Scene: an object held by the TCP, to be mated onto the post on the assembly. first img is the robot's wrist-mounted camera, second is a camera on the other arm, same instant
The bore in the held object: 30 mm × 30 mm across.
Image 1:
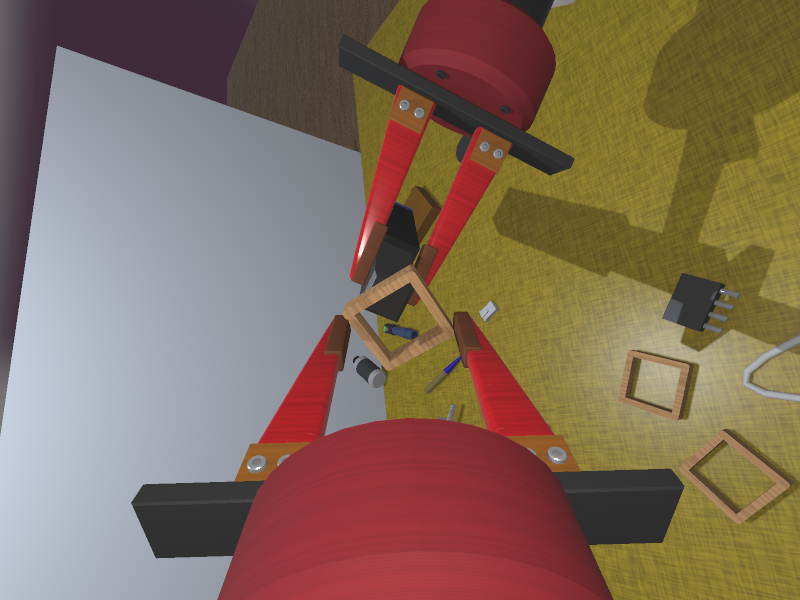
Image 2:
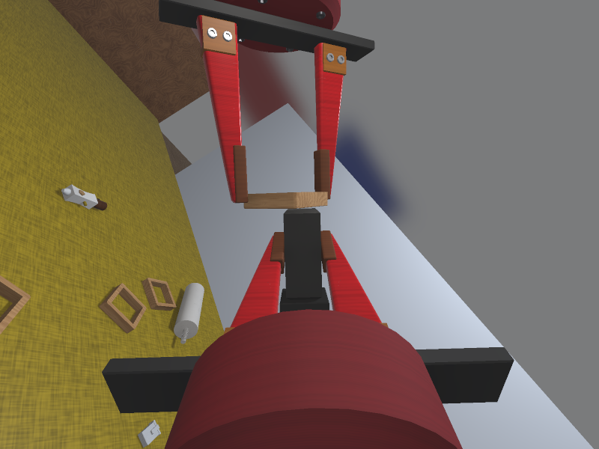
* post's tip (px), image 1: [386, 298]
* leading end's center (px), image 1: [399, 315]
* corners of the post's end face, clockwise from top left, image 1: [376, 276], [410, 290], [395, 319], [362, 306]
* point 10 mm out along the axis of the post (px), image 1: [385, 307]
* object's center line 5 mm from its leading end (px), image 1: [399, 320]
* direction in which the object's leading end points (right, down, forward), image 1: [-0.02, -0.42, 0.91]
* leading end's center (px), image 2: [287, 207]
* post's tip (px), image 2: [301, 209]
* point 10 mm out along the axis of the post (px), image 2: [301, 192]
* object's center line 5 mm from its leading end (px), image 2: [286, 199]
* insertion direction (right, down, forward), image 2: [0.03, 0.99, 0.10]
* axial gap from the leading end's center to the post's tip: 1.3 mm
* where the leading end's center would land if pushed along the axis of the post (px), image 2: [287, 209]
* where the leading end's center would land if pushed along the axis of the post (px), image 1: [399, 313]

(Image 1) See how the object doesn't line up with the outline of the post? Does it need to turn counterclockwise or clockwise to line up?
counterclockwise

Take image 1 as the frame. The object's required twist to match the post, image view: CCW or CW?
CCW

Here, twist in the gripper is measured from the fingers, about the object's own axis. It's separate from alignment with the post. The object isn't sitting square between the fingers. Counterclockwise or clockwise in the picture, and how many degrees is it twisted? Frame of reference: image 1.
Counterclockwise, 31.2°

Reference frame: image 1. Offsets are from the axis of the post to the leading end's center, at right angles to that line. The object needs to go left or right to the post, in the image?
Left

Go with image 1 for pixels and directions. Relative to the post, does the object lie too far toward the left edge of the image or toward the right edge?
It lies too far toward the right edge.

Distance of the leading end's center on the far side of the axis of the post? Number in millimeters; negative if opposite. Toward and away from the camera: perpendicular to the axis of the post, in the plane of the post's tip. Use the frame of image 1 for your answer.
+8.1

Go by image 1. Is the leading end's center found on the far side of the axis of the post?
yes
